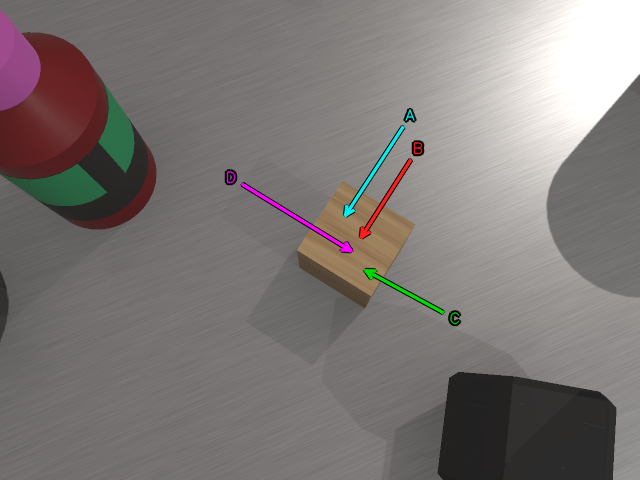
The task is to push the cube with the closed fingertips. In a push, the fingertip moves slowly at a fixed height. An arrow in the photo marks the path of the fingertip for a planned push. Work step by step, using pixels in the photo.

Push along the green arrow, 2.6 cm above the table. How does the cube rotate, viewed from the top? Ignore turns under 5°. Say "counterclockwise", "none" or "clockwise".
Center of mass: (354, 247)
Path: (442, 312) to (366, 270)
Looking along the push, its line passes 0.8 cm left of the center of mass.
Pushing on the left turns it clockwise.
Answer: clockwise
